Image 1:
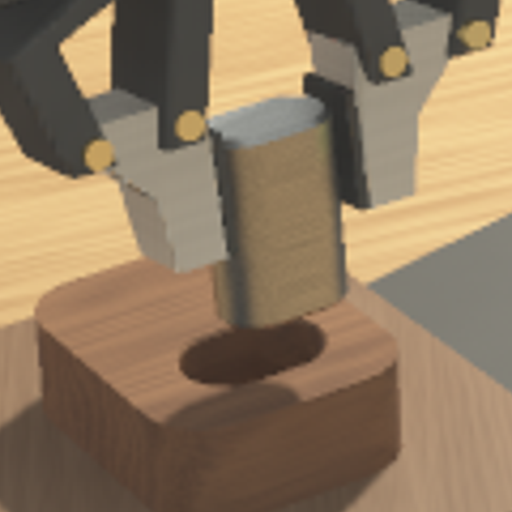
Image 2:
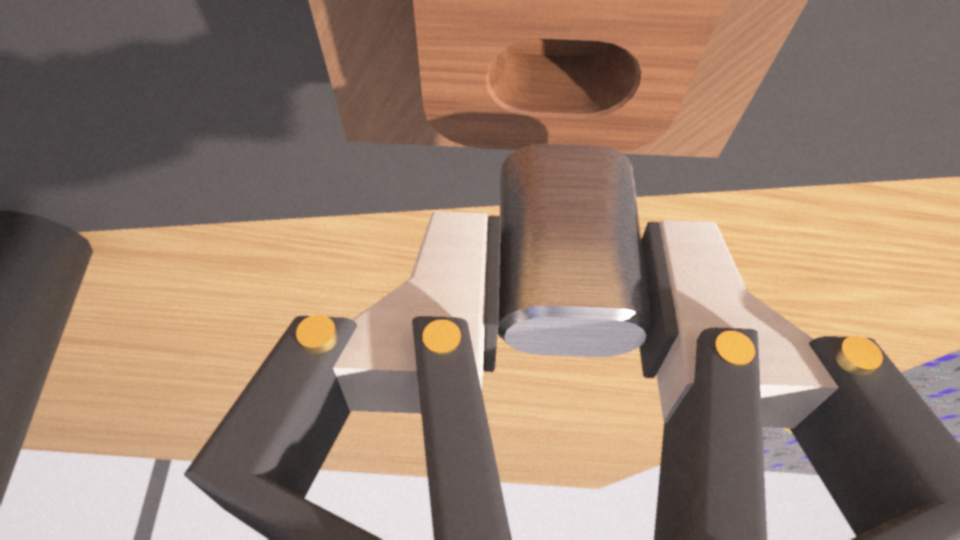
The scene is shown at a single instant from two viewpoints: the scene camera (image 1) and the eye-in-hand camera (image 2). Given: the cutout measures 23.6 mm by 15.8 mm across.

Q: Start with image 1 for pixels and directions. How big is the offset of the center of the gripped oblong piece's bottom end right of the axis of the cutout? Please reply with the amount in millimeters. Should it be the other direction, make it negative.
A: 5.2

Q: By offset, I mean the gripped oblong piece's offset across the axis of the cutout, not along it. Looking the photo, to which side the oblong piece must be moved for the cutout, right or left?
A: Left

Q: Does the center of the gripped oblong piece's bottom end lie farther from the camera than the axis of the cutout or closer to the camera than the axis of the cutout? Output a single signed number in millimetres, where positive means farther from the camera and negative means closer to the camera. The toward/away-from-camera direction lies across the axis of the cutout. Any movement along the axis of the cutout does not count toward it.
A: -6.4

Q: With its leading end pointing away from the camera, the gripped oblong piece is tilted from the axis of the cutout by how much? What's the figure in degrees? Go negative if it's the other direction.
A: -5
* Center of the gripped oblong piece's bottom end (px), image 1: [282, 305]
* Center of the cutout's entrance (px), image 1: [251, 350]
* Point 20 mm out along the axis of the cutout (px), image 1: [244, 236]
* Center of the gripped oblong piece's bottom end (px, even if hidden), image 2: [565, 169]
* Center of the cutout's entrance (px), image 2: [562, 81]
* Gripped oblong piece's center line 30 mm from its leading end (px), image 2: [574, 332]
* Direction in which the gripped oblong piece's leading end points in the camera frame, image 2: [0.03, -0.84, 0.54]
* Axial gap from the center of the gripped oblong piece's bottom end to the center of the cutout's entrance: 11.2 mm
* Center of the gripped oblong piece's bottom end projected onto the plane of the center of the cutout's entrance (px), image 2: [563, 116]
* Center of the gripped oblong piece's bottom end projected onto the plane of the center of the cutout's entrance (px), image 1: [286, 369]
